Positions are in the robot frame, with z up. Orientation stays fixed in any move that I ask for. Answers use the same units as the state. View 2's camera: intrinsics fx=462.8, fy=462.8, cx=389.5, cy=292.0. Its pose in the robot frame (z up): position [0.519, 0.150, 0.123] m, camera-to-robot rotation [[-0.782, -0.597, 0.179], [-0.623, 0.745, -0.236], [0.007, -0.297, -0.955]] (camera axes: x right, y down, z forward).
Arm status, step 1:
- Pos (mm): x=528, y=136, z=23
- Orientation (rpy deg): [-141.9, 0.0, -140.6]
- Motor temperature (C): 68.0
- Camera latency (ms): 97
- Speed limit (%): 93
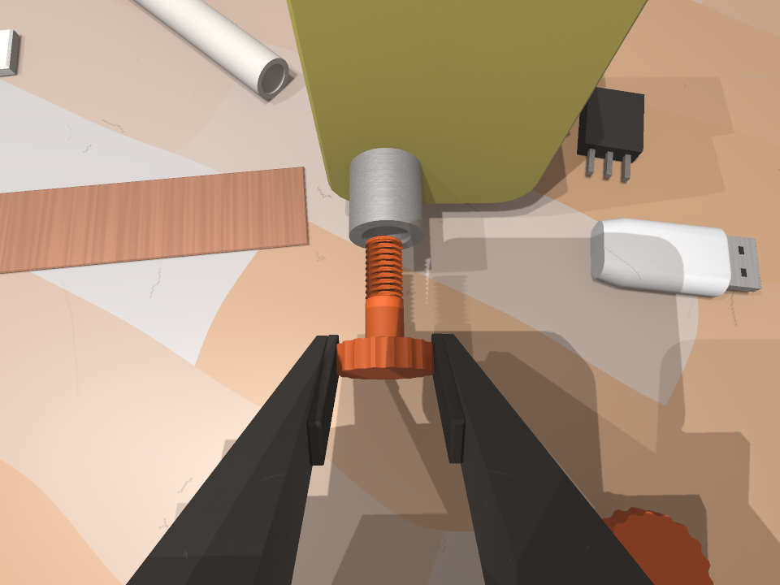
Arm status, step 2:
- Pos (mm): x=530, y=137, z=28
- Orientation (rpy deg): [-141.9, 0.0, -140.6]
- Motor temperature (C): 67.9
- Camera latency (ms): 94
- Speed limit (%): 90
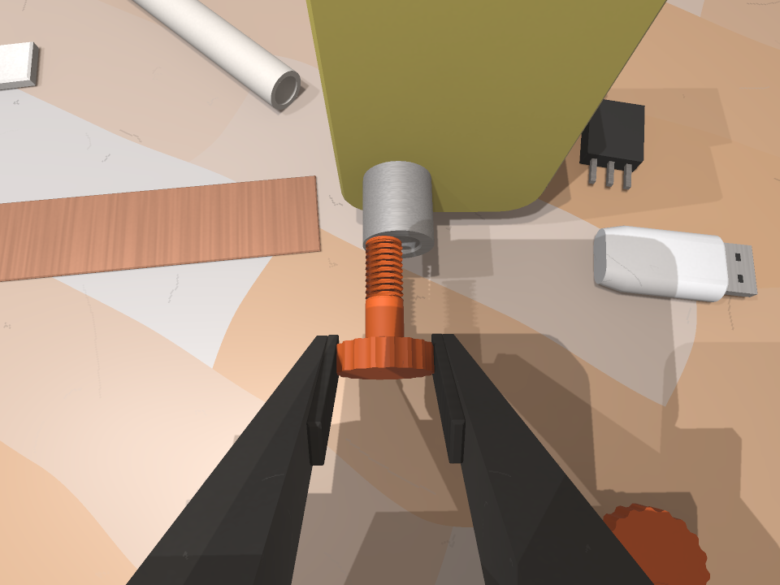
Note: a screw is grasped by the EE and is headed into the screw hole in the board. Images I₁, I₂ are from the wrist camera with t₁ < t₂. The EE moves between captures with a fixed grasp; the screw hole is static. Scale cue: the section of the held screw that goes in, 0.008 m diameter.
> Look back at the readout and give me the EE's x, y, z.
x=530, y=137, z=28
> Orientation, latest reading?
[-141.9, 0.0, -140.6]
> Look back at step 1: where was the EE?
x=528, y=136, z=23
